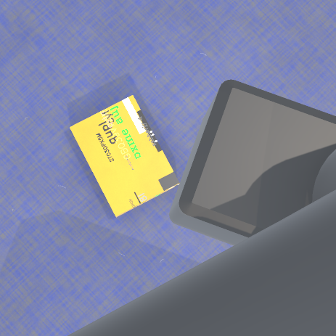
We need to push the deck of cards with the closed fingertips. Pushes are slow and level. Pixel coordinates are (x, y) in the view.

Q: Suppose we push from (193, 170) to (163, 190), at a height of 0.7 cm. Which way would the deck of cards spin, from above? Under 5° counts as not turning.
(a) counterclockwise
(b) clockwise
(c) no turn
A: b
